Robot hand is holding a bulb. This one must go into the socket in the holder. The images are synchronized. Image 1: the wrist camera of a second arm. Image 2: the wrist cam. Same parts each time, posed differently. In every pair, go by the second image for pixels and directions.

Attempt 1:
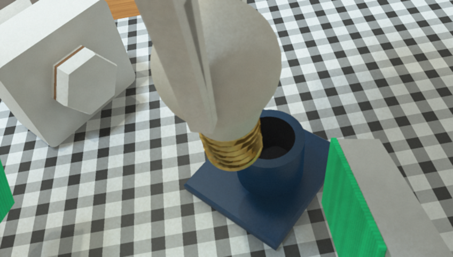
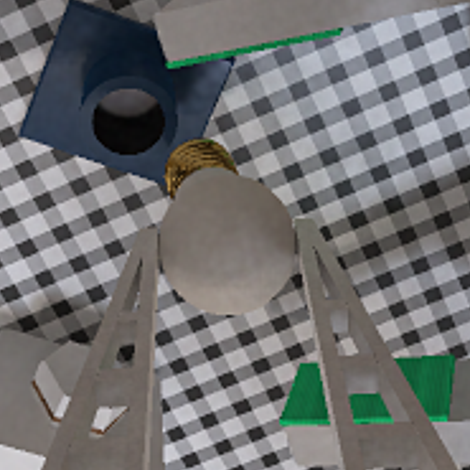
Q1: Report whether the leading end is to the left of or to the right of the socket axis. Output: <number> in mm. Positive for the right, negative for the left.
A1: +16.2
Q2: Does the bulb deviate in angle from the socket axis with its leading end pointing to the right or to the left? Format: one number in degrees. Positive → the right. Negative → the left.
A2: -5.7
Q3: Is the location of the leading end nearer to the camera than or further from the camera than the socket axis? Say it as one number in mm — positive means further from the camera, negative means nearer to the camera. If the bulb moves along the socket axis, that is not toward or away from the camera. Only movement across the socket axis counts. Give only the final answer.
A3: +6.8
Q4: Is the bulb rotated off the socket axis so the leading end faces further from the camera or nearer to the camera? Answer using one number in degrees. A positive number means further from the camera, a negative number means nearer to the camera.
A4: +0.9

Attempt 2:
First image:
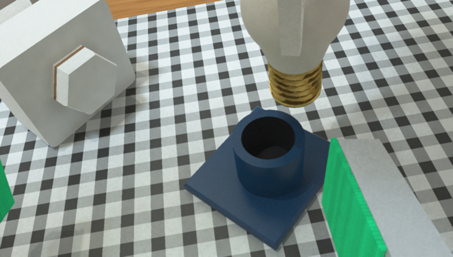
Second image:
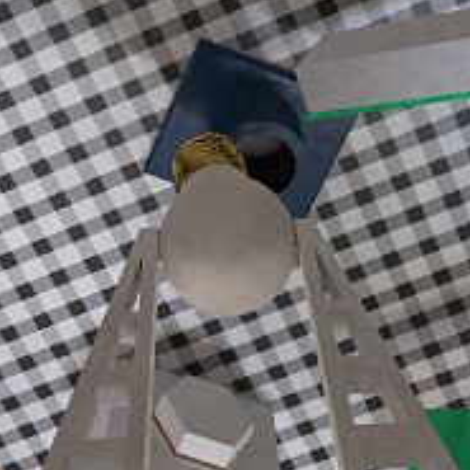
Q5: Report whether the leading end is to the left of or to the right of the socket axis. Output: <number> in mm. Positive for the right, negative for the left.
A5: -12.5
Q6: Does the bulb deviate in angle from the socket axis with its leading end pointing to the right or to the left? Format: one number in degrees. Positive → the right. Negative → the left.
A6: -5.2
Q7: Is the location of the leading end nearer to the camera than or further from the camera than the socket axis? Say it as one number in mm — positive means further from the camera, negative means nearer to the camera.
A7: -7.9
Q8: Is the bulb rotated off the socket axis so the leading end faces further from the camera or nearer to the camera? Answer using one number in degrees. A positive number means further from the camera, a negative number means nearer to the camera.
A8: -1.2

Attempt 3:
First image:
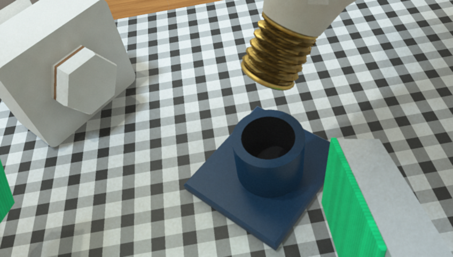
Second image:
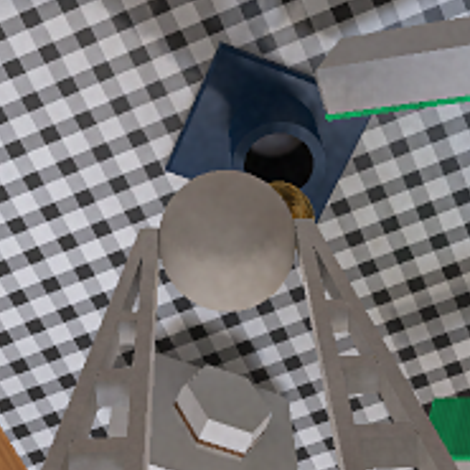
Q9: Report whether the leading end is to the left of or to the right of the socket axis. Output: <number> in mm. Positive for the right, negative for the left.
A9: -1.7
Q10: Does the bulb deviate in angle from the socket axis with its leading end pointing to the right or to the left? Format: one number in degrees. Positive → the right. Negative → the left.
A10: +19.3
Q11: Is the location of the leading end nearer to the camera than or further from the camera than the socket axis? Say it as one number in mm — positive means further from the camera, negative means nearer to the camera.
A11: -0.4
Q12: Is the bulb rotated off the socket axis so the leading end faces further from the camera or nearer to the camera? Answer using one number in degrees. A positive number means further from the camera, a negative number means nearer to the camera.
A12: +26.2
